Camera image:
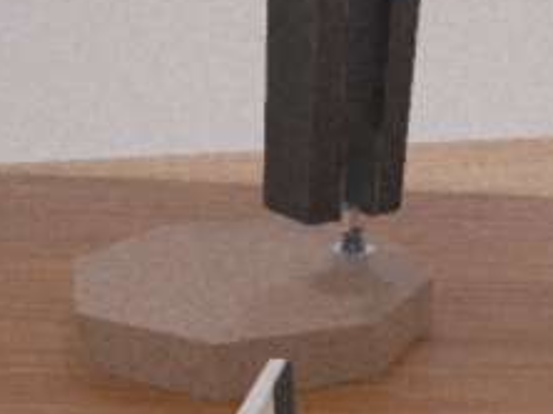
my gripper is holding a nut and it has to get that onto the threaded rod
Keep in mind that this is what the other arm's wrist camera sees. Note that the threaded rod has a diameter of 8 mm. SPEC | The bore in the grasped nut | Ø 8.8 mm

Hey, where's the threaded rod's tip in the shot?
(353, 223)
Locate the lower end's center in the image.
(333, 226)
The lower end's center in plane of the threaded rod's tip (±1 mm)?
Yes
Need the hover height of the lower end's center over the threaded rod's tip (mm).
0.6 mm
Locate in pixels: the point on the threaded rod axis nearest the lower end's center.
(353, 221)
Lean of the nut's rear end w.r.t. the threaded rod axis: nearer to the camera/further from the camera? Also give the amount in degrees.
Further, 1 degree
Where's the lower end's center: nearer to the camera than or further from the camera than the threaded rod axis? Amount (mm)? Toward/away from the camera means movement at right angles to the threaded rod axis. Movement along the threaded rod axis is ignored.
Can't tell exactly from this view: probably between 14.0 mm nearer and 1.0 mm nearer. I'd look again from closer, or from another side.
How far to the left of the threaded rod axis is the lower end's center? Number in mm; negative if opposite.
6.3
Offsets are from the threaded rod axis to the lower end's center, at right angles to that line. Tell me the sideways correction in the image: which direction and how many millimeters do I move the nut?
Right, 6.3 mm
